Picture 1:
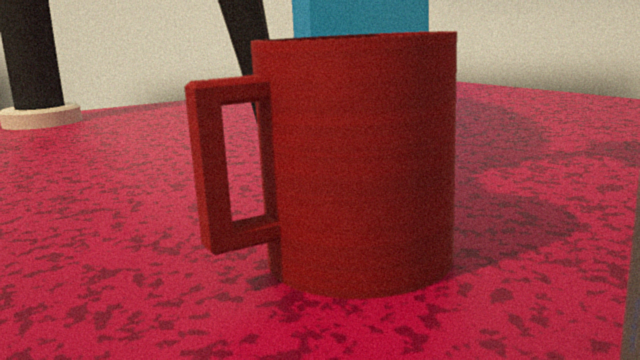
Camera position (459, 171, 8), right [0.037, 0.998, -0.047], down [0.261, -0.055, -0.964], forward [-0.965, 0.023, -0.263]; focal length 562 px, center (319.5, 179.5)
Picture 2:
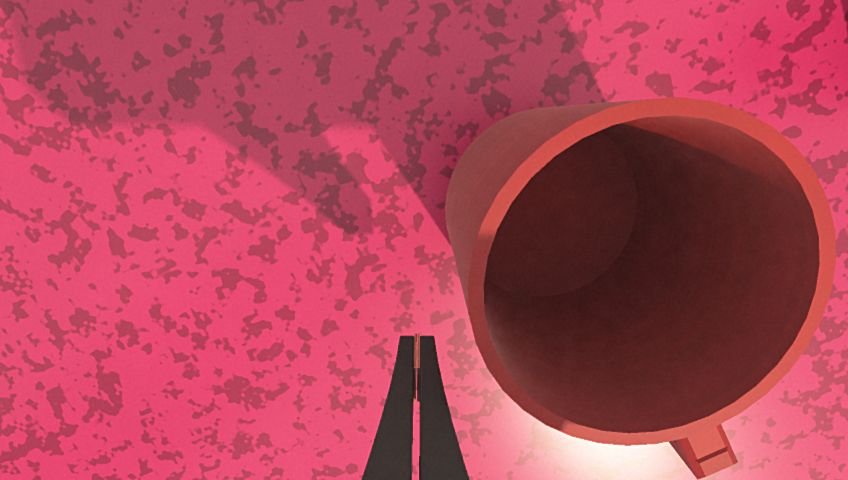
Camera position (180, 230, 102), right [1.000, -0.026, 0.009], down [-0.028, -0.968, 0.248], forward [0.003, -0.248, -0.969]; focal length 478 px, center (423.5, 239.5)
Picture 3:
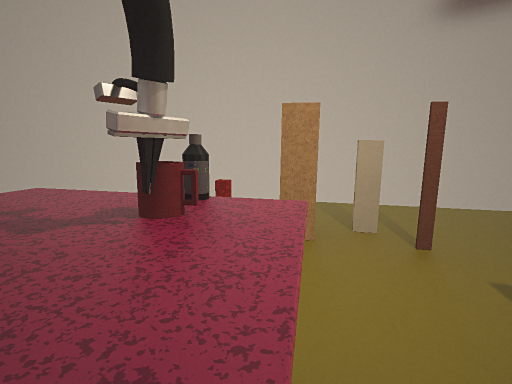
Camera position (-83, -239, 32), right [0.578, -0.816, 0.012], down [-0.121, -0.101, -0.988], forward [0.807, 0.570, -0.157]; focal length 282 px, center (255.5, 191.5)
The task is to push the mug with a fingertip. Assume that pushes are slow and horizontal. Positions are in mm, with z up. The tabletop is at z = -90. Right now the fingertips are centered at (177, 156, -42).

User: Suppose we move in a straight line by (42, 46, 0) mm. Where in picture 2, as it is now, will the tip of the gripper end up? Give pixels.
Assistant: (548, 209)

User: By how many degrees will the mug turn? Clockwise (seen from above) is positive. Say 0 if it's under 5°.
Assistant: 26
